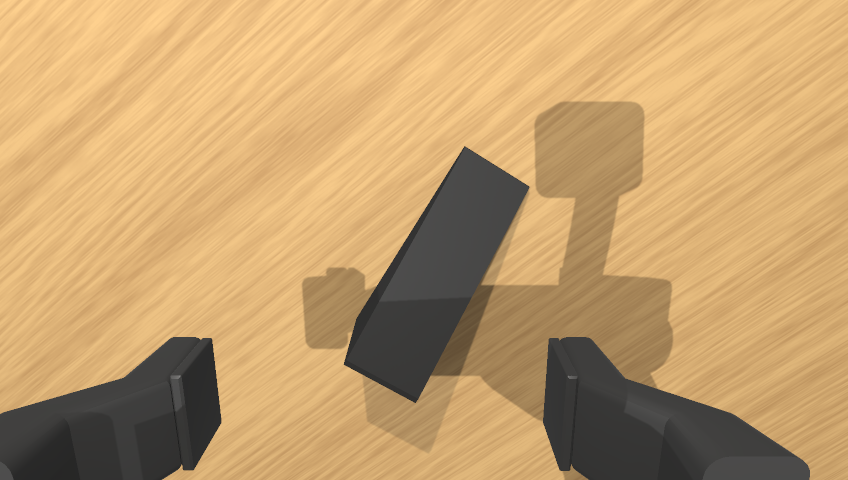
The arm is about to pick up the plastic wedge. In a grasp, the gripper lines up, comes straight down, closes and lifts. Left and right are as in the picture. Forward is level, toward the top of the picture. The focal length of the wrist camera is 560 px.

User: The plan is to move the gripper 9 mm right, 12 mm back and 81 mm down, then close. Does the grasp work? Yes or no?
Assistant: Yes

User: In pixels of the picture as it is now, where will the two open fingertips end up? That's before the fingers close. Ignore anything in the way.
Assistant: (319, 297) and (522, 297)
